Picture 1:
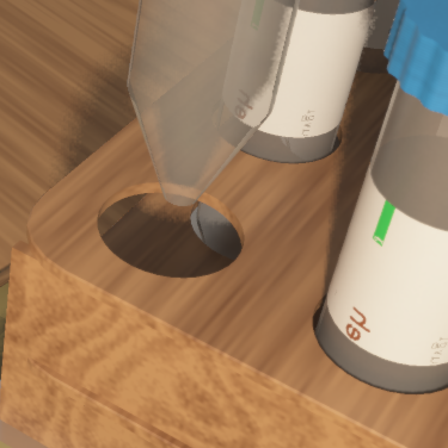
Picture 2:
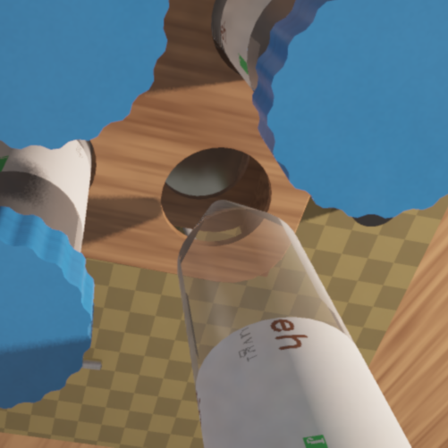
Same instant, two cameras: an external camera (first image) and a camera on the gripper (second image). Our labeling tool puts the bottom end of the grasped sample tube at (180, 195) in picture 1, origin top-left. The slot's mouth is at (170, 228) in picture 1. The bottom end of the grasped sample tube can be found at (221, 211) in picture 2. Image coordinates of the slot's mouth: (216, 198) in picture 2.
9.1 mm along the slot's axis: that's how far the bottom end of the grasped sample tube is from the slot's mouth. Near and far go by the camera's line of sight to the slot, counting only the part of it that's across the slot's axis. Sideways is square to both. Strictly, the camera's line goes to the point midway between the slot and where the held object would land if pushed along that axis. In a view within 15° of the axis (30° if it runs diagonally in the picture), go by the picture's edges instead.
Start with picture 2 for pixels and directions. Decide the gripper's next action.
It's lined up and straight, so push it straight in.
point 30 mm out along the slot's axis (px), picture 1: (193, 110)
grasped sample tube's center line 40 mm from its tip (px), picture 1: (213, 25)
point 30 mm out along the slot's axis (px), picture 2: (234, 254)
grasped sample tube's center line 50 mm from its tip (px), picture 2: (262, 333)
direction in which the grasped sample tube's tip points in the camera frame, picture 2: [-0.01, -0.43, 0.90]
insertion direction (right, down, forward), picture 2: [-0.01, -0.43, 0.90]
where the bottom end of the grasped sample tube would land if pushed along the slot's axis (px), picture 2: (216, 196)
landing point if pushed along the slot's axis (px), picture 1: (173, 229)
